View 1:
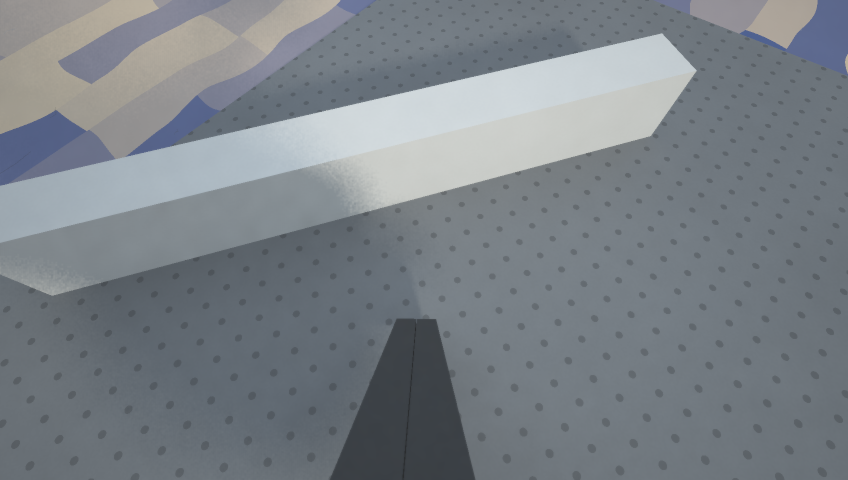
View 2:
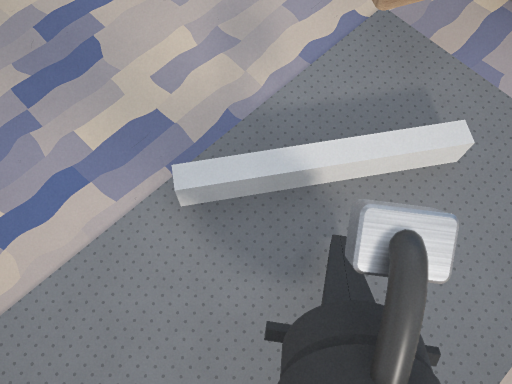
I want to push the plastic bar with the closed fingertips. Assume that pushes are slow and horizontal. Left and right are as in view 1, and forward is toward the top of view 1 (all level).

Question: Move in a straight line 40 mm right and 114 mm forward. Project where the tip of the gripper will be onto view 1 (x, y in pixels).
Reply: (514, 58)

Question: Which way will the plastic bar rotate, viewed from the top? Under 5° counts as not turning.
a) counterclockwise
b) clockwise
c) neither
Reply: a

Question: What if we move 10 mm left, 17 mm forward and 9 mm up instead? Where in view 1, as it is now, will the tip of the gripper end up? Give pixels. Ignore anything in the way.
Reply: (379, 263)

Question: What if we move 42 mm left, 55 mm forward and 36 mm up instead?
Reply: (258, 95)
